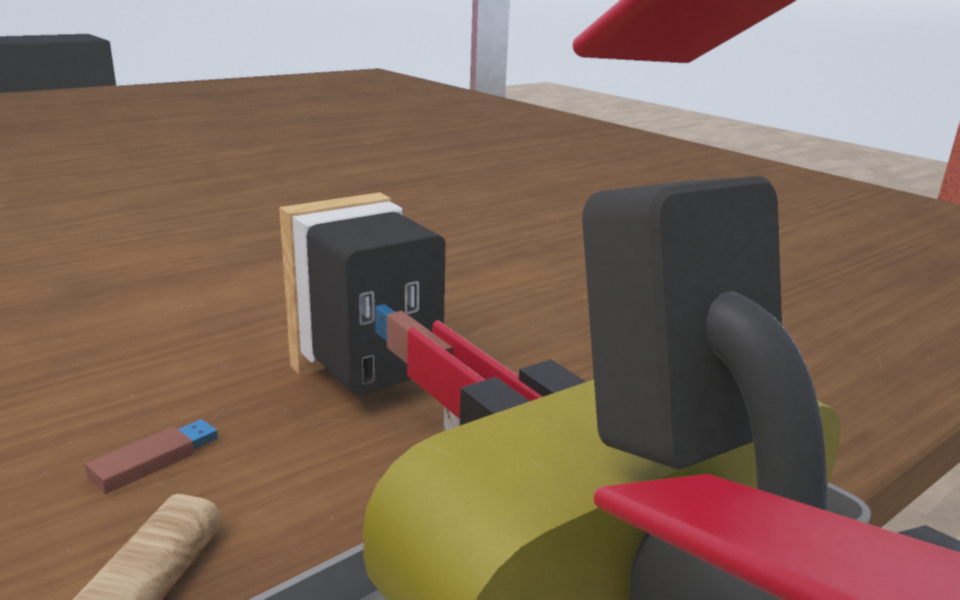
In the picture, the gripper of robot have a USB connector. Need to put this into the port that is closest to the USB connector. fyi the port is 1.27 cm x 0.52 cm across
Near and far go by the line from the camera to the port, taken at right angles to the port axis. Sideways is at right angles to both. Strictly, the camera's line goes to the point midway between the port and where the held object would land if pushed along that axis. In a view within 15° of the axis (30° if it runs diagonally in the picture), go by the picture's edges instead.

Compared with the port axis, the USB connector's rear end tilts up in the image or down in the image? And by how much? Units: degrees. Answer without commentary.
0°
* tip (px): [380, 318]
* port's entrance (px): [366, 308]
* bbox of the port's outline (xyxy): [360, 293, 372, 323]
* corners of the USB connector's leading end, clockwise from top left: [374, 306], [384, 303], [385, 330], [375, 332]
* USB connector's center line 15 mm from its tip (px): [398, 332]
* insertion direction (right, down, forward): [-0.57, -0.35, 0.74]
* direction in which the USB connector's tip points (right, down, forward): [-0.57, -0.35, 0.74]
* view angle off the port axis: 36°
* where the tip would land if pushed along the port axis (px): [367, 308]
